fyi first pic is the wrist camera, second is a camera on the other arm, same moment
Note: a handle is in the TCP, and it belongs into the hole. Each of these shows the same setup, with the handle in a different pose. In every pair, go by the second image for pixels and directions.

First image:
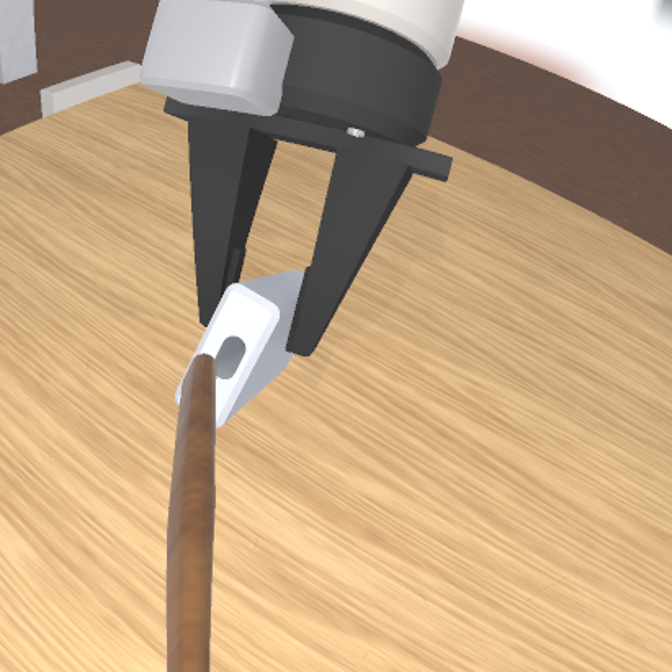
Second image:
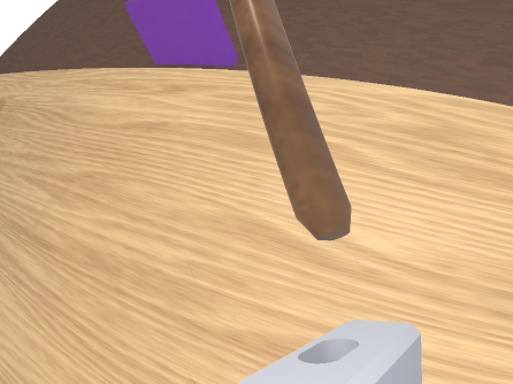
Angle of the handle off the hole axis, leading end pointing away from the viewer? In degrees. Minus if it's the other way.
-15

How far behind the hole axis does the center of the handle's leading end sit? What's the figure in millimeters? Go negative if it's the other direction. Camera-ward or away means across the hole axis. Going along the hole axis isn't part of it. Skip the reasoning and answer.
-1.0

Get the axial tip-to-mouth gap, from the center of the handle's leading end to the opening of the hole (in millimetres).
18.8 mm

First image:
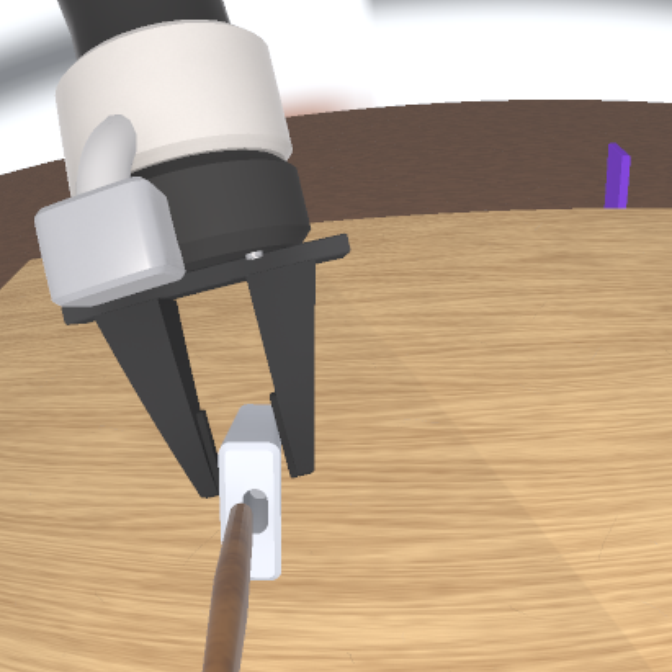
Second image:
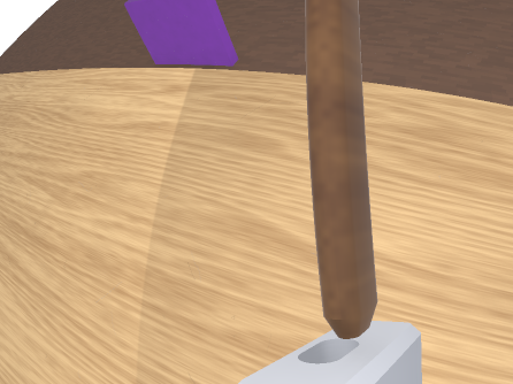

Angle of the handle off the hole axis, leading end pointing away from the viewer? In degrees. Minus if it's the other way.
+3

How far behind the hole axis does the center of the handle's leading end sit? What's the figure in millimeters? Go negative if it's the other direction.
+0.1

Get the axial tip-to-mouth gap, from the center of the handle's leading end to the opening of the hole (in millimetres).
3.0 mm

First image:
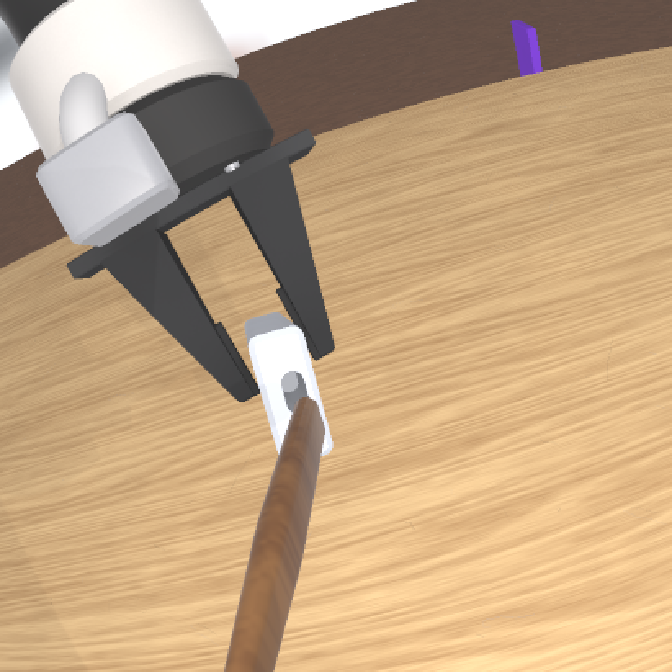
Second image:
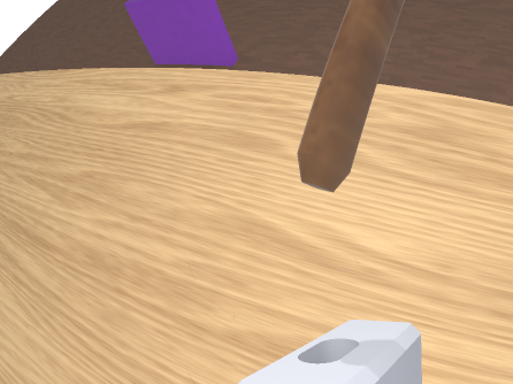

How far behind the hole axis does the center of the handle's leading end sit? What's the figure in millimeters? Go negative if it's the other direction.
+1.4

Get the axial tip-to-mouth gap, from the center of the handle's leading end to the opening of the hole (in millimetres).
26.6 mm

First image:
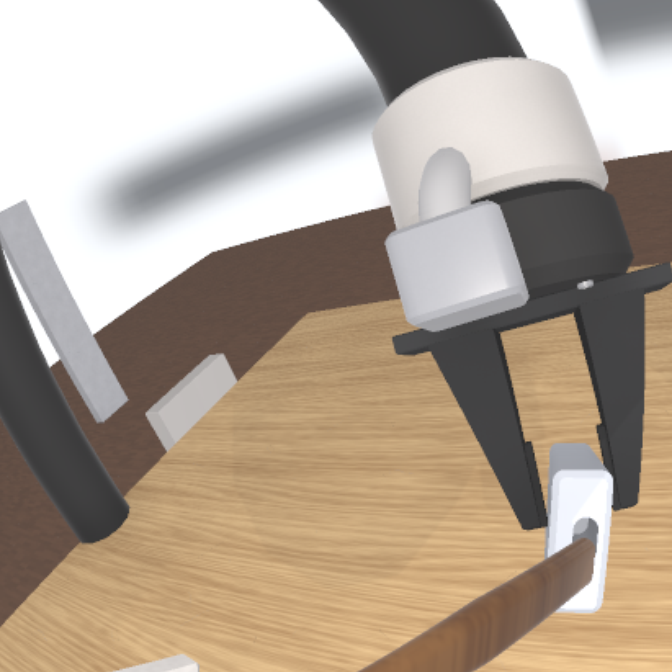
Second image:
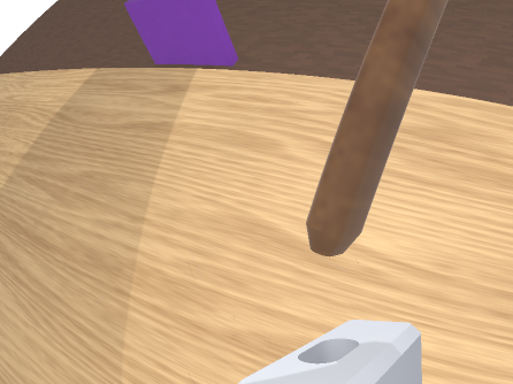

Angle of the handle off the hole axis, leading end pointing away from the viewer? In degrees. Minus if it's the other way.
+12

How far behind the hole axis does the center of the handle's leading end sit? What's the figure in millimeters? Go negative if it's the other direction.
+0.2

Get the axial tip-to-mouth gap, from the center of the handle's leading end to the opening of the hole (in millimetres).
16.4 mm
